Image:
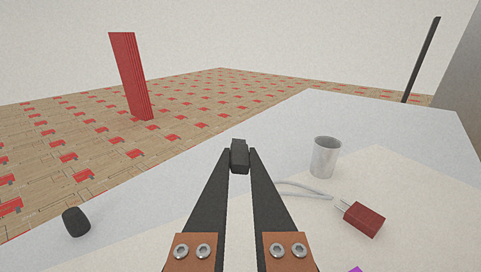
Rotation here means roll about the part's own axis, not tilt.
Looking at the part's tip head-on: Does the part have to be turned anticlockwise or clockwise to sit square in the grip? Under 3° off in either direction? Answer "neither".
Clockwise
